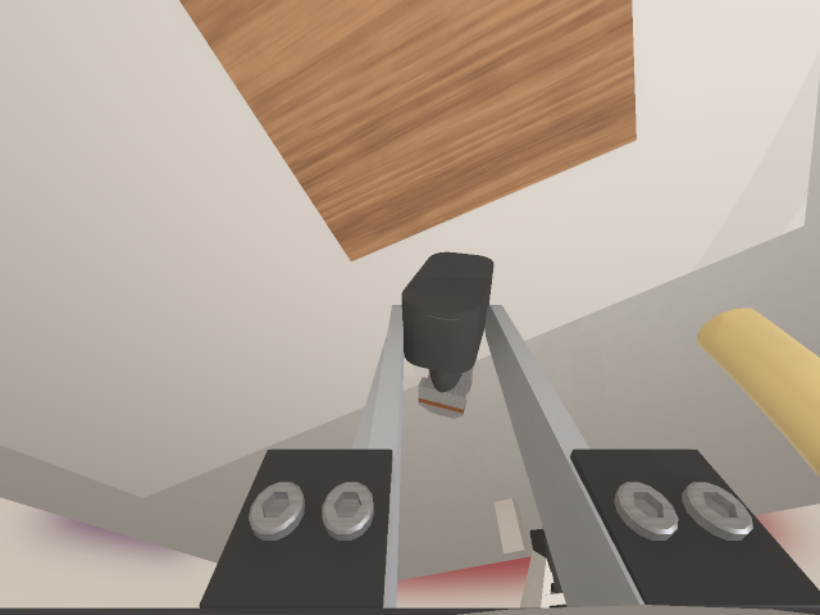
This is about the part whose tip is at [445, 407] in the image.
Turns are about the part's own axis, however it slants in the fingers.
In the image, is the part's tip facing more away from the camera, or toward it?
away

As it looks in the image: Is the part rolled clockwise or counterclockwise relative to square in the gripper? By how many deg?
clockwise, 19.7°
